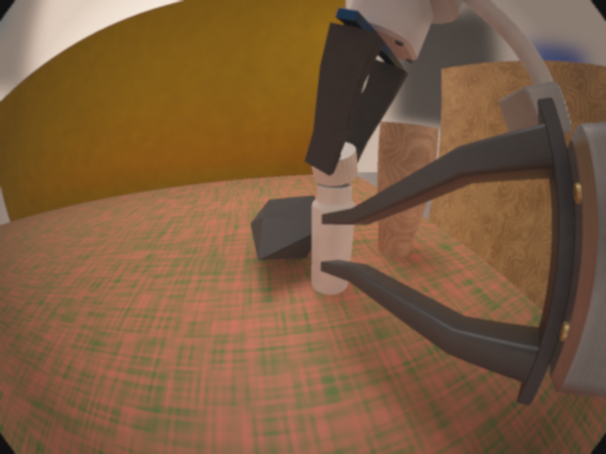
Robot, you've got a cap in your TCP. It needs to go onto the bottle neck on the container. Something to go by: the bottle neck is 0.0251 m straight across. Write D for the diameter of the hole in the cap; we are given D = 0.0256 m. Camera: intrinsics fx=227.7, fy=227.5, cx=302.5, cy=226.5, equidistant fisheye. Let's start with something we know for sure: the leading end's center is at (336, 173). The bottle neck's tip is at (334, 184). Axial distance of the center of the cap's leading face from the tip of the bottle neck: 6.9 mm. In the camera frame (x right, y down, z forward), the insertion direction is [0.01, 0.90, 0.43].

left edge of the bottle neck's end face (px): (317, 183)
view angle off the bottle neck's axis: 75 degrees
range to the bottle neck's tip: 16.3 cm
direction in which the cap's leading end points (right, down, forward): [0.21, 0.72, 0.66]
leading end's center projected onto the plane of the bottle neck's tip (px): (335, 183)
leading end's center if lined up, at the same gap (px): (334, 174)

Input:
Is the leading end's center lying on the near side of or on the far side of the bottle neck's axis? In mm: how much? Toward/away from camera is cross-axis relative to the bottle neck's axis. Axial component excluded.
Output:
Unclear from this view: probably between 3.0 mm to the near side and 10.0 mm to the far side. A closer look or another angle would help.

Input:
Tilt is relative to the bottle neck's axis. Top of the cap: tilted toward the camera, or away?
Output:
Toward

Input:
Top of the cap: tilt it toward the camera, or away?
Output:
Away

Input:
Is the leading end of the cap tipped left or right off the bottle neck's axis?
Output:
right

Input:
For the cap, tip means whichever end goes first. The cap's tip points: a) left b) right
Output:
b
